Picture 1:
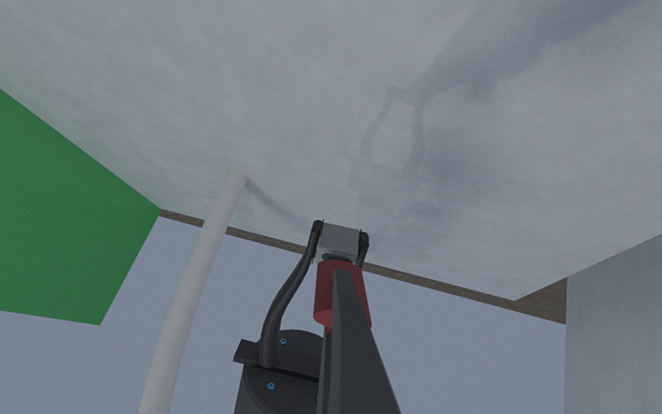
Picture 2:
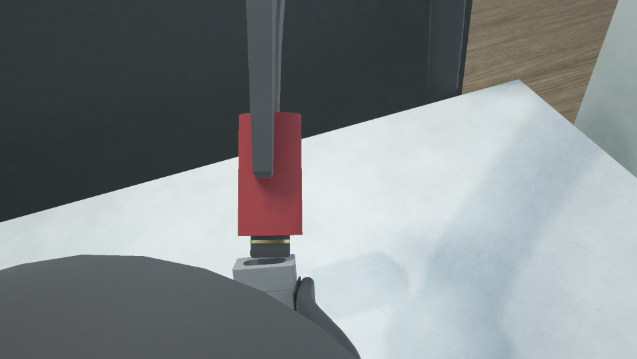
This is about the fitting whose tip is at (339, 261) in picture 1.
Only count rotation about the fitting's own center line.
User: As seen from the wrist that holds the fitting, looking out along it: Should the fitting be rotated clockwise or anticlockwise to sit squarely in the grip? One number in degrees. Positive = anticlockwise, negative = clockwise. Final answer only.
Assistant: 0
